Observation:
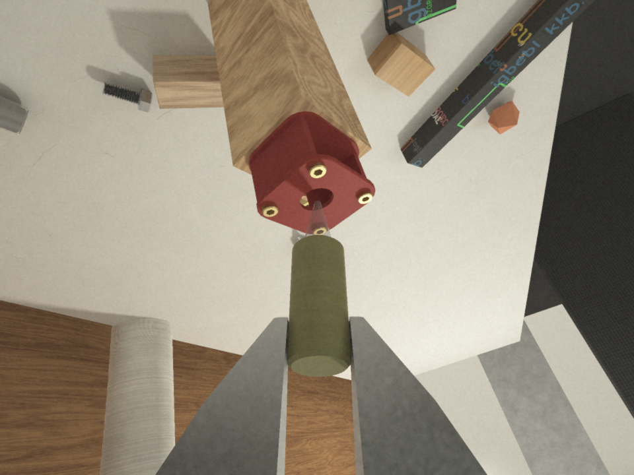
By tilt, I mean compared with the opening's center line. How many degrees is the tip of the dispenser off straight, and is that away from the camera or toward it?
9.9°, away from the camera

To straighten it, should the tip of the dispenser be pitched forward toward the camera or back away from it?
The tip should be pitched forward toward the camera.

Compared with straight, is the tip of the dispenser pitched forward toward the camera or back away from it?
The tip is pitched back away from the camera.

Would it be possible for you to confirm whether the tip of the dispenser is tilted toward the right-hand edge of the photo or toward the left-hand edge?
It is tilted toward the right-hand edge.
